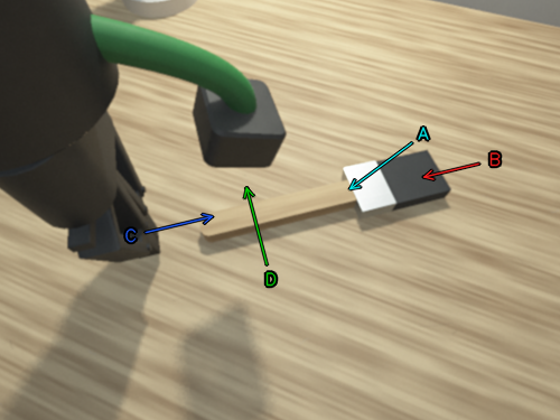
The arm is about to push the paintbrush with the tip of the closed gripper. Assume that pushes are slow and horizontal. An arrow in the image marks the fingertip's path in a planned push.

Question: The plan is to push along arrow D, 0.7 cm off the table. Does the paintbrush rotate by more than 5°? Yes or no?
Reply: Yes
